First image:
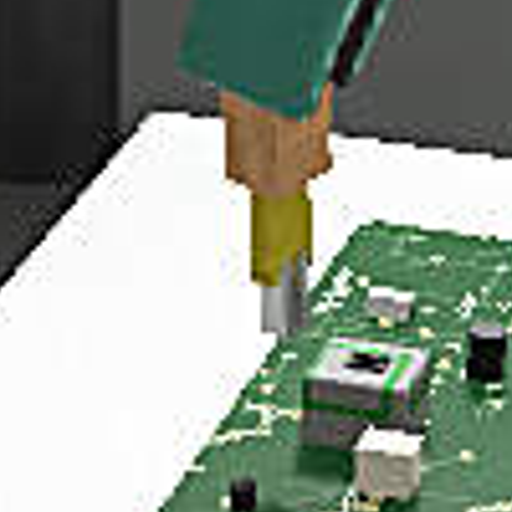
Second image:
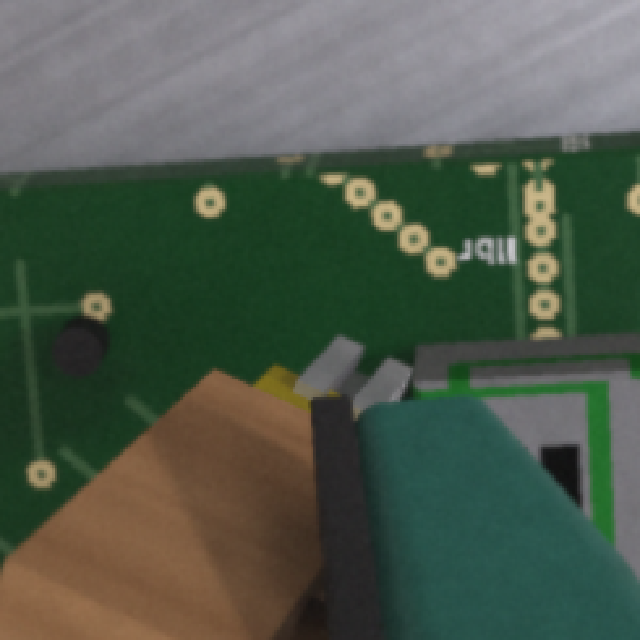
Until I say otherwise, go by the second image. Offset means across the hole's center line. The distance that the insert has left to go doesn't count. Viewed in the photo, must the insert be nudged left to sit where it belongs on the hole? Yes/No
No
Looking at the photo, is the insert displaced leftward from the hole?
Yes
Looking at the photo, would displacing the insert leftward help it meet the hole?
No
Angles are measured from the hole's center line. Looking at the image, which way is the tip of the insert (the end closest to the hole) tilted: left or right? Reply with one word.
right
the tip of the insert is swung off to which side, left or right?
right
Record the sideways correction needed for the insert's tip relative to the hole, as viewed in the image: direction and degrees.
Left, 8.2°
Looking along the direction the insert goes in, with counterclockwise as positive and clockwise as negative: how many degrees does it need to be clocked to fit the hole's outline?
26.3°
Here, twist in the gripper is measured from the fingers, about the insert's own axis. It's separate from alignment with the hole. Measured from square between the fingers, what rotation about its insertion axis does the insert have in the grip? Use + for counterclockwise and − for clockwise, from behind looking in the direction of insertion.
-26.9°
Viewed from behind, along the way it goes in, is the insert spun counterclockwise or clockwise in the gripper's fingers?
clockwise
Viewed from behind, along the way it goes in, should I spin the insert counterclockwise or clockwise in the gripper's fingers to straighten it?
counterclockwise
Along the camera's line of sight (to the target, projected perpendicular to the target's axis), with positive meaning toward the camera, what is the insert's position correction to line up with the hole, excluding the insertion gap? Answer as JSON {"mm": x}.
{"mm": -7}
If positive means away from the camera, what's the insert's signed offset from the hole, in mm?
-7 mm
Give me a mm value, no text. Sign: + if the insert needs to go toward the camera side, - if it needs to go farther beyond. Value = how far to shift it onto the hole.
-7
